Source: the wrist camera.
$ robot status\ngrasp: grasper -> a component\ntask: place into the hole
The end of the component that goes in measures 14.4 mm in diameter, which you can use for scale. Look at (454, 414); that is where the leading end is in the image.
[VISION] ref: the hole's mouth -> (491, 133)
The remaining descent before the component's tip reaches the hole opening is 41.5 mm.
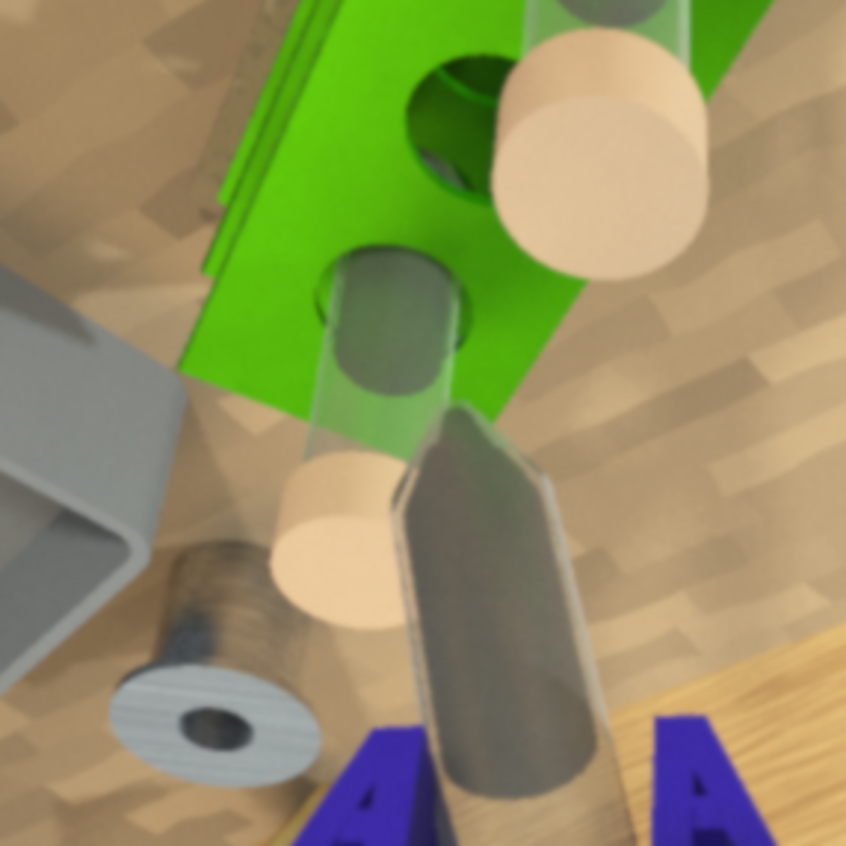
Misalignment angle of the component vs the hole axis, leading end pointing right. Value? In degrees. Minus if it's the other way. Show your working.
Leading end at (454, 414)
30 mm back along its center line: (500, 651)
If it were straight, that would be at (427, 672)
The difference has a component of 70.5 px right
At about 12.44 px/mm, that's 70.5 / 12.44 = 5.7 mm
Its rear end leans asin(5.7 / 30) = 11° that way, so its leading end points left
Answer: -11
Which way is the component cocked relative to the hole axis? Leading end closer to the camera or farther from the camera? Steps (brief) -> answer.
If it were straight, the component would be seen about 44° from end-on
It's seen about 39° from end-on
Its rear end leans 44 - 39 = 5° closer to the camera, so its leading end points farther from the camera
Answer: Farther
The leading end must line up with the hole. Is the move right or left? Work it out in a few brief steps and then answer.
Leading end at (454, 414), hole at (491, 133)
Gap along the axis ≈ 41.5 mm
Pushed straight in, it lands at (483, 137)
Its miss has a component of 7.7 px left
Scale that way ≈ 9.7 px/mm
Offset = 7.7 / 9.7 = 0.8 mm
Answer: Right
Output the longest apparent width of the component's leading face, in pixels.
39 px
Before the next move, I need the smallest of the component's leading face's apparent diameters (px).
31 px
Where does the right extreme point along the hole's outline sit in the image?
(577, 149)
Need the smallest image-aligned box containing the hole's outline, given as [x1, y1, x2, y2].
[404, 54, 578, 206]
